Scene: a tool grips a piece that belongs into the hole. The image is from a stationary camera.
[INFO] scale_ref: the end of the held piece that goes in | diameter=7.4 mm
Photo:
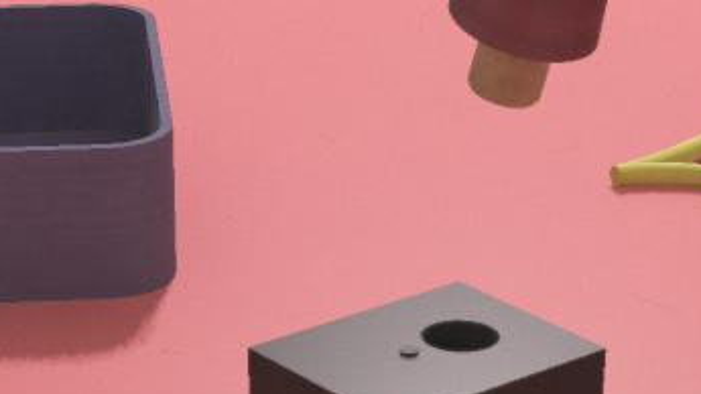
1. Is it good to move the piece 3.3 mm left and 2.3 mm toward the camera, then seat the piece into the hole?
No. Tilt the piece's tail end 13 deg left and 10 deg away from the camera, pivoting on its bottom. Then make that move, and guide it straight in.
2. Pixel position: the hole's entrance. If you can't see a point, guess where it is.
(460, 336)
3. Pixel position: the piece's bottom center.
(503, 89)
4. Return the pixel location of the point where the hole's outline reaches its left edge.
(423, 334)
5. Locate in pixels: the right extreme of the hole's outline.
(497, 337)
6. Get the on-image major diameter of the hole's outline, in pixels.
74 px
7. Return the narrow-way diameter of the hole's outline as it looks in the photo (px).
30 px
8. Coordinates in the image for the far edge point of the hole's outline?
(461, 321)
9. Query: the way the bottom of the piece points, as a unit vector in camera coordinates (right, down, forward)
[-0.21, 0.75, 0.63]
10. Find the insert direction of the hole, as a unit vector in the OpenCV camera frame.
[0.00, 0.87, 0.49]
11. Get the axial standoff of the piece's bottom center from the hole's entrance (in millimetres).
25.3 mm
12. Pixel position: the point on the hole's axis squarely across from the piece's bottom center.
(468, 95)
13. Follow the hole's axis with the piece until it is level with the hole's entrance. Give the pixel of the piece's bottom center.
(493, 328)
